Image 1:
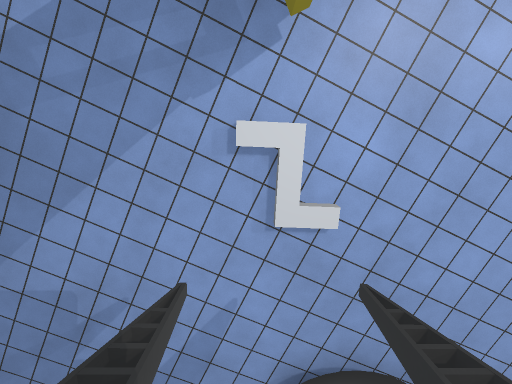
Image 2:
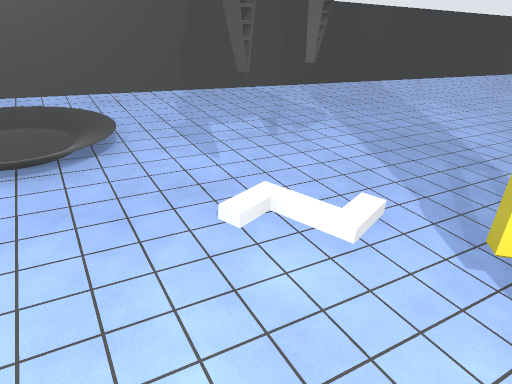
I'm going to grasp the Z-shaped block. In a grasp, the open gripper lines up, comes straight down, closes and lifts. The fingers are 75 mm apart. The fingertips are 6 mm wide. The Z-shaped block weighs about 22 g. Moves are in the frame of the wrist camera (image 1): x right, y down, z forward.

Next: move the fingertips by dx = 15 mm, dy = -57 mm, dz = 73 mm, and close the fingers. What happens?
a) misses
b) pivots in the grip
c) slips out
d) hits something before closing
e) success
e

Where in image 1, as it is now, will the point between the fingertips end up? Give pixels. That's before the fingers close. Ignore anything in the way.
(286, 172)

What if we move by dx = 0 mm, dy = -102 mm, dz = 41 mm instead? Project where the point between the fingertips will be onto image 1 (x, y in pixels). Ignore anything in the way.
(268, 94)

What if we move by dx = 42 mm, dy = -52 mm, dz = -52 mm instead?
(499, 141)

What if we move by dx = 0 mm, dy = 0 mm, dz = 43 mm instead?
(268, 259)

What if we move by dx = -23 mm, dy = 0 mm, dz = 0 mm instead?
(220, 289)
